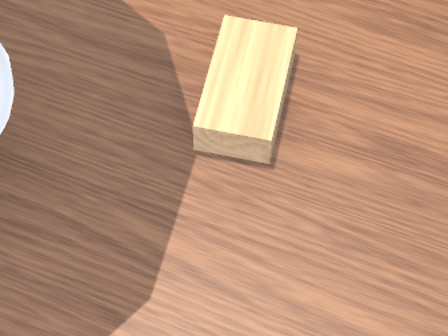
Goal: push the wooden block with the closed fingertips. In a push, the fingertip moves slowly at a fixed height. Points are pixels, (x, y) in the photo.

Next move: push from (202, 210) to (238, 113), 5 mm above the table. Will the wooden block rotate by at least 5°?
No.

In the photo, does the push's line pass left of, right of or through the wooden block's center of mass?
Through it

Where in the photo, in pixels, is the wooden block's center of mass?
(246, 87)
